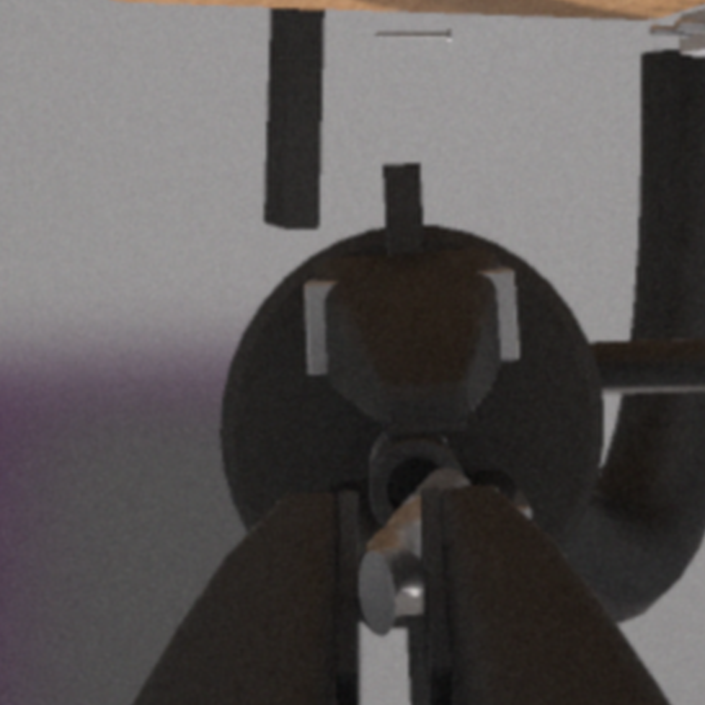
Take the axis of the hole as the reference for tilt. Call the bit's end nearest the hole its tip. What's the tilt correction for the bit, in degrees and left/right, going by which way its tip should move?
8° left

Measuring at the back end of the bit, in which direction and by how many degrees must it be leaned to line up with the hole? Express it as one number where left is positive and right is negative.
-8°

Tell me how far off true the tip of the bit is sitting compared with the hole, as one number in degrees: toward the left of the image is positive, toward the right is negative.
-8°

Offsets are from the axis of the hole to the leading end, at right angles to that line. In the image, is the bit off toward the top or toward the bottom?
Top

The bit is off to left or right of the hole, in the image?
Right
